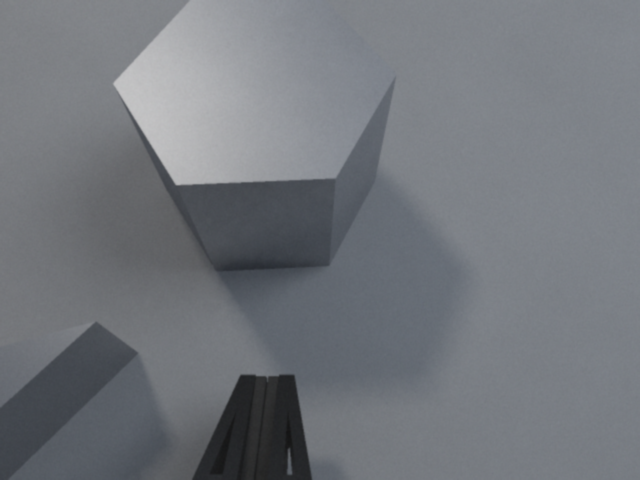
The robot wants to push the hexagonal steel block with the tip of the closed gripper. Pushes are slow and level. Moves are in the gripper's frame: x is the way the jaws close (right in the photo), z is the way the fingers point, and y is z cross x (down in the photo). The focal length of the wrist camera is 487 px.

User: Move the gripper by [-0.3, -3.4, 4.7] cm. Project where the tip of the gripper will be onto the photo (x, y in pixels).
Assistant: [266, 168]

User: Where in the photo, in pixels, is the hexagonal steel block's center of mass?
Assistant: [265, 140]

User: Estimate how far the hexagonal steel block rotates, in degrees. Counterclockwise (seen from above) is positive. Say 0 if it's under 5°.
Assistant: 0
